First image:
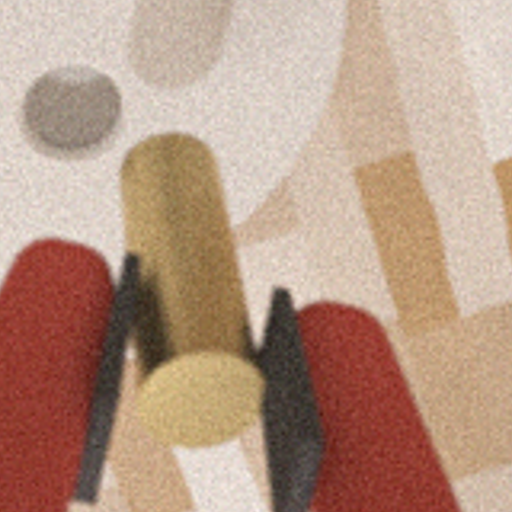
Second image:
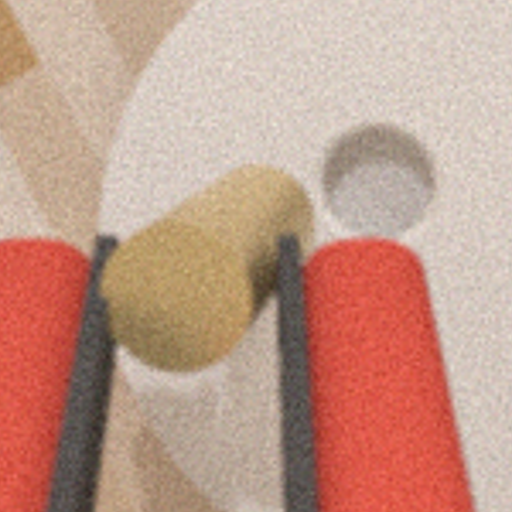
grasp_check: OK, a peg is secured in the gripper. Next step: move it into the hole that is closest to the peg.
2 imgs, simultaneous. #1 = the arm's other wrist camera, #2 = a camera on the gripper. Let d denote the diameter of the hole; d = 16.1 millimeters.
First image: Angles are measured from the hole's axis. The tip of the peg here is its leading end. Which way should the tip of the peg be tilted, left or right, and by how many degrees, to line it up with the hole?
Left, 3 degrees
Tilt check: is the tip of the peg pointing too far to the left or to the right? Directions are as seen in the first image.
right
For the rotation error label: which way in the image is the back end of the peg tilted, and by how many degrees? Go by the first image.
Left, 3°
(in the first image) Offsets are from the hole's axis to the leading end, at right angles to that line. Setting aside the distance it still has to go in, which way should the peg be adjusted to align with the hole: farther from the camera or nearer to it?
Nearer
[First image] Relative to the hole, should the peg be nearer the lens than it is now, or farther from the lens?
Nearer
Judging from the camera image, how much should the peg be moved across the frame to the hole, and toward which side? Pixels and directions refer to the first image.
13.0 mm toward the left
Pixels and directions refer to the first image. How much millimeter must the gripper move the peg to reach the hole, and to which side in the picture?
13.0 mm to the left
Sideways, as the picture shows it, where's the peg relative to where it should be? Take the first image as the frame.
Too far right
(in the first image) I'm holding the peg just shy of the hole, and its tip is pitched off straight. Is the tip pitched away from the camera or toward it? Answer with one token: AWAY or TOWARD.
TOWARD
